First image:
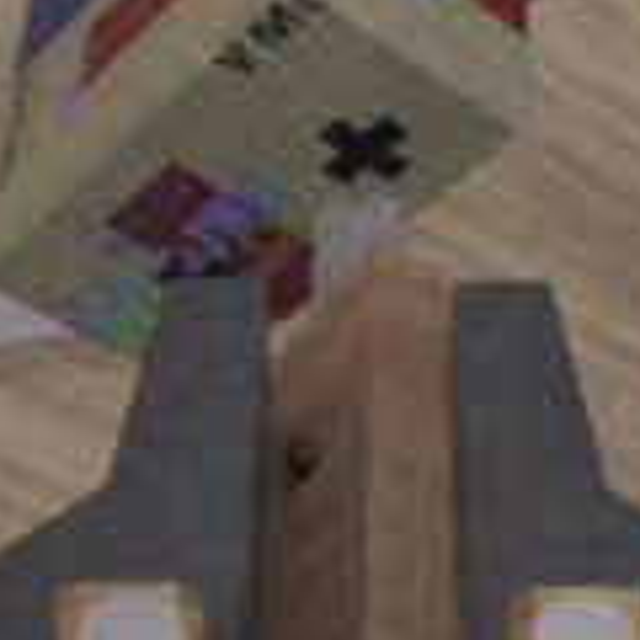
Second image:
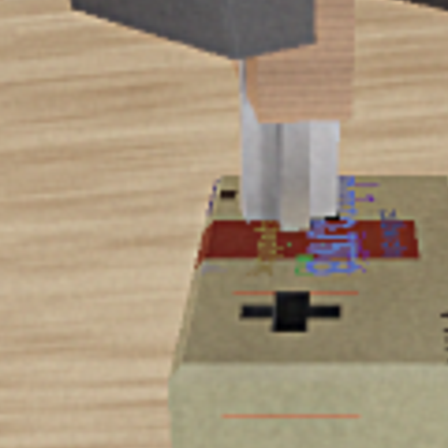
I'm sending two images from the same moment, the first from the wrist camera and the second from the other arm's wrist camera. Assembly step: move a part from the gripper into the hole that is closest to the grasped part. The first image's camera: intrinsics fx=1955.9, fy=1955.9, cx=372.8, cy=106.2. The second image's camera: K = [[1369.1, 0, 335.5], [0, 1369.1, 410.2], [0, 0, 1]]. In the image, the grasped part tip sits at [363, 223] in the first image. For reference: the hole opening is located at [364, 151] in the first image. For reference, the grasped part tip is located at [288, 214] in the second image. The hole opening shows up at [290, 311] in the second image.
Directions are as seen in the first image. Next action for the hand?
Twist the part 10 degrees clockwise, as seen from its tail end. Then guide it straight in.
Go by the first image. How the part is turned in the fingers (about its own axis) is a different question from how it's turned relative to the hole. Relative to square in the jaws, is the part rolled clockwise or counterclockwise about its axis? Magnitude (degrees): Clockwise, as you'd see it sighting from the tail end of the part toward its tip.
Clockwise, 30 degrees
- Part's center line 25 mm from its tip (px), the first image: [352, 556]
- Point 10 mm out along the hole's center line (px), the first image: [363, 262]
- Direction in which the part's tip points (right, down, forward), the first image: [0.02, -0.66, 0.75]
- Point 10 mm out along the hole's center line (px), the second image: [288, 163]
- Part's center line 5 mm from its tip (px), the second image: [288, 137]
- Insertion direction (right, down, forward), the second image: [0.00, 0.88, 0.48]
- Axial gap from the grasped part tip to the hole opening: 6.6 mm
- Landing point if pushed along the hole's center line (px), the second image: [290, 311]
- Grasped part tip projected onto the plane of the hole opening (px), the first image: [364, 151]
